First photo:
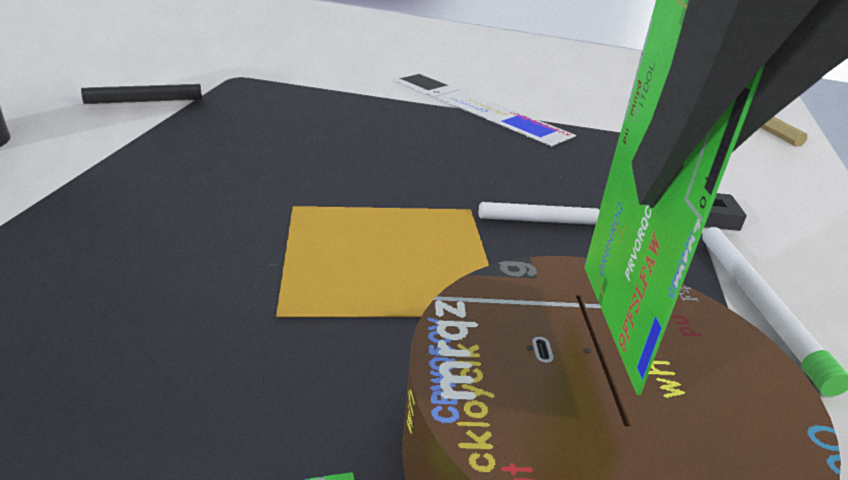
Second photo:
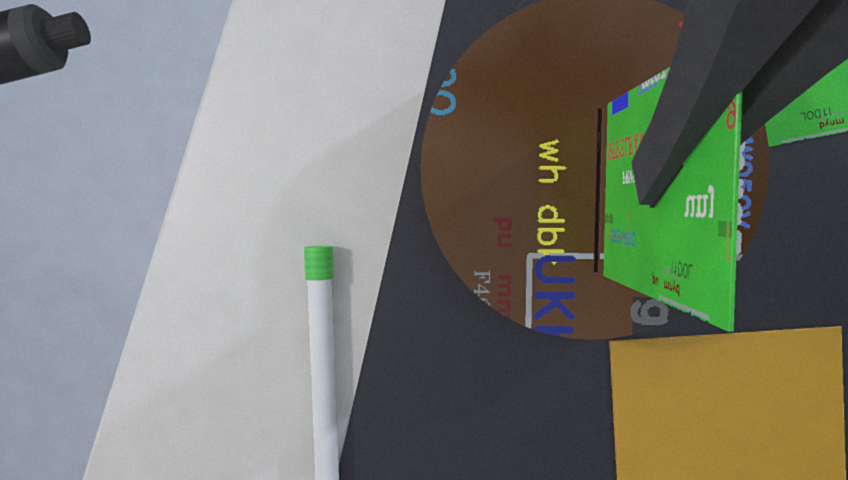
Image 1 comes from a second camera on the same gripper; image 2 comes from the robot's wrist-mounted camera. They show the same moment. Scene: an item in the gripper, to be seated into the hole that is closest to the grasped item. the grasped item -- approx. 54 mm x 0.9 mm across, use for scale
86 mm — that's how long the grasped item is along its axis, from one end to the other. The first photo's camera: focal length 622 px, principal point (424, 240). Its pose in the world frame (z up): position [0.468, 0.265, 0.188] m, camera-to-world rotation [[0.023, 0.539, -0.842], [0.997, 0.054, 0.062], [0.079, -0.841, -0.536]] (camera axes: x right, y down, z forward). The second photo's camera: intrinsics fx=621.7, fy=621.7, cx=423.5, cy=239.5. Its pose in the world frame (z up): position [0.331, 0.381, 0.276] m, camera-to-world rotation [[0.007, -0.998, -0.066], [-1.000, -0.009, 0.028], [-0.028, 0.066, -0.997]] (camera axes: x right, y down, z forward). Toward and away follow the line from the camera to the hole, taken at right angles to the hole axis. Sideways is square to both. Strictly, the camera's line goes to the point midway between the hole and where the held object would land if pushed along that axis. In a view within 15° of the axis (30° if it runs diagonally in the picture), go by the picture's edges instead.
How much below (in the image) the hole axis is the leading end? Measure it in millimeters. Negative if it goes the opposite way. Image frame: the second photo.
-0.1
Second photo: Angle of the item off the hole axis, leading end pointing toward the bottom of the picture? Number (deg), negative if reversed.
0
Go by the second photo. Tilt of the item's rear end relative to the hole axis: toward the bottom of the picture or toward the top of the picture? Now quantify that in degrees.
0°
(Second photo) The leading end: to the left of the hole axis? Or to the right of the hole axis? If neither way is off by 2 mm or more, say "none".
none
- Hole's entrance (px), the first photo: (599, 351)
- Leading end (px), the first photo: (608, 323)
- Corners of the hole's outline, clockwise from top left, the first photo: (576, 296), (580, 296), (628, 422), (623, 422)
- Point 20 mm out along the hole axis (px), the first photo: (616, 297)
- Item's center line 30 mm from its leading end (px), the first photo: (636, 234)
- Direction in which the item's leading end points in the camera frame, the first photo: [-0.08, 0.84, 0.54]
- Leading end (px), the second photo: (606, 190)
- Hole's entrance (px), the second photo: (598, 191)
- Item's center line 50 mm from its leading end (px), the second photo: (663, 186)
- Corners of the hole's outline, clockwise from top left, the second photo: (598, 111), (602, 111), (598, 269), (594, 269)
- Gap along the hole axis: 10.8 mm
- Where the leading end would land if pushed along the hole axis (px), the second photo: (598, 191)
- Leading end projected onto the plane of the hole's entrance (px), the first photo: (599, 352)
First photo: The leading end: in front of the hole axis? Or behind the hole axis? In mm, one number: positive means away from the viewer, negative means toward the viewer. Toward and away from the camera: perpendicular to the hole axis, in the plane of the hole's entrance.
-0.1
